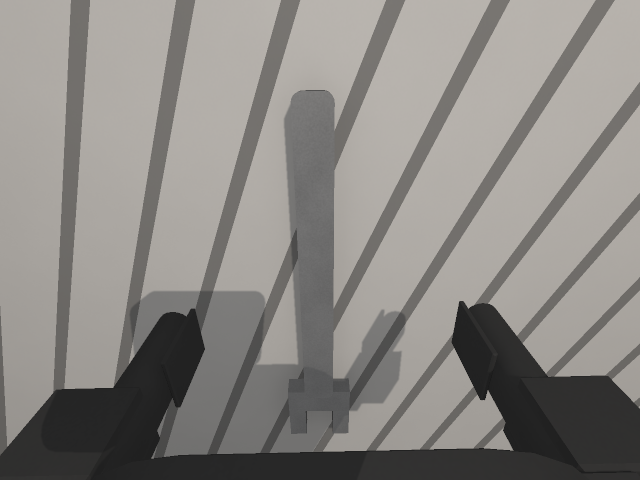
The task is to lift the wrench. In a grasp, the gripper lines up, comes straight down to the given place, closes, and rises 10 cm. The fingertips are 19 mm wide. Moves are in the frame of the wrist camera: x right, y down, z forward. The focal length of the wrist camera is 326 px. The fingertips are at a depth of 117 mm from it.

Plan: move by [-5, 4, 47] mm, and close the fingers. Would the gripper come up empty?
No

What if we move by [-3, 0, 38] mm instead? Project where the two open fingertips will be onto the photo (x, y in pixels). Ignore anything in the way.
[222, 307] and [414, 301]
